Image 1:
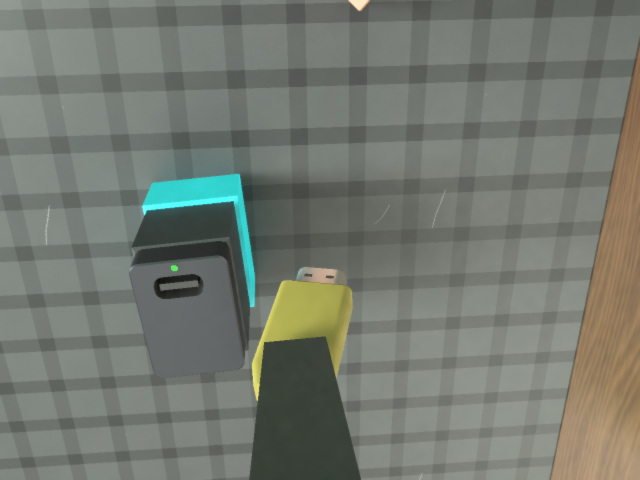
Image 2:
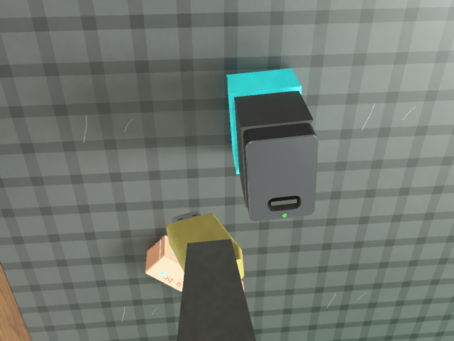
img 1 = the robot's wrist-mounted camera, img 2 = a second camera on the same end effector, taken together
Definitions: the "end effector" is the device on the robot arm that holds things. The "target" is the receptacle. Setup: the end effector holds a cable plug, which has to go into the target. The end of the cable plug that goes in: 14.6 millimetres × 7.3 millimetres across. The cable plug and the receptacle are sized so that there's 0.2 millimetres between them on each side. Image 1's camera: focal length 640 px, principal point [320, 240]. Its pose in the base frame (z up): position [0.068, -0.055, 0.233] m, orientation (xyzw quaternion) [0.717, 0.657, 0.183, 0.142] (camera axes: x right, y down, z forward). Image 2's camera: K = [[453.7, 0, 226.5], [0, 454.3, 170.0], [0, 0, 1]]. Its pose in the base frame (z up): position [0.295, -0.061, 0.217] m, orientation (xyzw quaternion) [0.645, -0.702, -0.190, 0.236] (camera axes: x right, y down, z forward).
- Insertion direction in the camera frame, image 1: [-0.08, -0.45, 0.89]
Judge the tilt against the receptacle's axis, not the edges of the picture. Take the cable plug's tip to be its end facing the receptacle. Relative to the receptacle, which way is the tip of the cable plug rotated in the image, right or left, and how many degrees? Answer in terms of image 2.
Left, 17.7 degrees
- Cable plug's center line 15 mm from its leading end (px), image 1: [311, 312]
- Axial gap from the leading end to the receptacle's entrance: 4.0 mm
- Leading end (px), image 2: [186, 221]
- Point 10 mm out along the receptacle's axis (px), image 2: [288, 218]
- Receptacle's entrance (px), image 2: [284, 203]
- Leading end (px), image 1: [322, 276]
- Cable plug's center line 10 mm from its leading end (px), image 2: [193, 231]
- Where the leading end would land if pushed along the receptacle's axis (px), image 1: [321, 270]
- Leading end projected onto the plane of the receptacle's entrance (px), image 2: [186, 214]
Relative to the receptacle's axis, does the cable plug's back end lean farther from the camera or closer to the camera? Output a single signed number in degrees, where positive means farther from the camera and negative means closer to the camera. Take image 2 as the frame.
-11.8
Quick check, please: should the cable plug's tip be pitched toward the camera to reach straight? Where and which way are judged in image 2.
Yes
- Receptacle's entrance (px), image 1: [178, 286]
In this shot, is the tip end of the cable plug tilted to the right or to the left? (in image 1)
It's tilted to the right.
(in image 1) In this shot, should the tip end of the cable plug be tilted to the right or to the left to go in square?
It should be tilted to the left.
